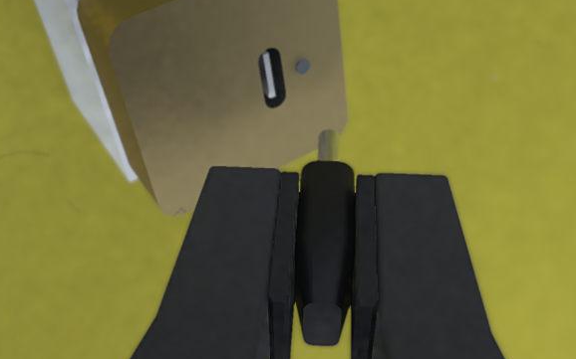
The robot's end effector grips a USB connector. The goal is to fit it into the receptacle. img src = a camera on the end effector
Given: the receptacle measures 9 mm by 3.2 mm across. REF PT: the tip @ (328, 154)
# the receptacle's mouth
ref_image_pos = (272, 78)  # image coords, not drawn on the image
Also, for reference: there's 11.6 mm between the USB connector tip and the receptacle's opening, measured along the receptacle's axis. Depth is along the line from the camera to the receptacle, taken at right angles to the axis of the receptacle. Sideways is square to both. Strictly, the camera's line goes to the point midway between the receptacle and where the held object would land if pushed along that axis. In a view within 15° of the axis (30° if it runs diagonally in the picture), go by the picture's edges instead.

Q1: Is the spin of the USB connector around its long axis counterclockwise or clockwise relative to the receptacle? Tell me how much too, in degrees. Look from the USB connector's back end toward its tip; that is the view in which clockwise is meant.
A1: 6.7° clockwise
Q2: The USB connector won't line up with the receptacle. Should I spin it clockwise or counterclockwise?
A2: Spin it 6.7° counterclockwise.
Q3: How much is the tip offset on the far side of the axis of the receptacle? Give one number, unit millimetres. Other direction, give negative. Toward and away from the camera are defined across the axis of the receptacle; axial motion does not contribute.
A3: 4.5
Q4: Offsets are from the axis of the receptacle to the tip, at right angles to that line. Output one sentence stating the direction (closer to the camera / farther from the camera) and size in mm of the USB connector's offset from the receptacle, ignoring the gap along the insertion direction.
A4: The USB connector is 4.5 mm farther from the camera.
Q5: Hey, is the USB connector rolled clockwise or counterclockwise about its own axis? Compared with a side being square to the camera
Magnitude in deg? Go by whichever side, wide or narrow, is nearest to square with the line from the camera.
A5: 0.0°
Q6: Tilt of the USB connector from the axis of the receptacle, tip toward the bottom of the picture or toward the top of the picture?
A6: up
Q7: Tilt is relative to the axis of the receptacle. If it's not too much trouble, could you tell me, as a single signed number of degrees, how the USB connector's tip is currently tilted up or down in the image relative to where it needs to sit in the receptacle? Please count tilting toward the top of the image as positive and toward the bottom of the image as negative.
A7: +29.3°
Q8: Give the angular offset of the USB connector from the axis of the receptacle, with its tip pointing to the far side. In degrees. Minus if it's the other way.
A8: 19.6
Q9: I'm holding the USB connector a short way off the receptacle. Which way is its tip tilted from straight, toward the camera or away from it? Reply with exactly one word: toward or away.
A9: away
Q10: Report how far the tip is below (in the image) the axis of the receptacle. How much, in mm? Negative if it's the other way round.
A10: 2.3
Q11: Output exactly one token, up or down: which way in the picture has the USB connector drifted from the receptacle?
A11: down
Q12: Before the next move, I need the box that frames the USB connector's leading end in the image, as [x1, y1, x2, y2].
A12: [317, 128, 339, 179]
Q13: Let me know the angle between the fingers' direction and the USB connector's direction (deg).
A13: 0.0
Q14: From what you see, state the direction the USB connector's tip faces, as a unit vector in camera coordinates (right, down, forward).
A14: [0.07, -0.67, 0.74]
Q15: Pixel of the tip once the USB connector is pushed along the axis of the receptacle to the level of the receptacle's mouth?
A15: (279, 109)
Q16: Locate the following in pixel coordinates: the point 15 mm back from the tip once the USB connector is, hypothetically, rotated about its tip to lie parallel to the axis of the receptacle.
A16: (405, 226)
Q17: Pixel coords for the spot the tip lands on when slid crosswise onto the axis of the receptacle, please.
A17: (322, 122)
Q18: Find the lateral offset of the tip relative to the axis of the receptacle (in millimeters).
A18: 5.1
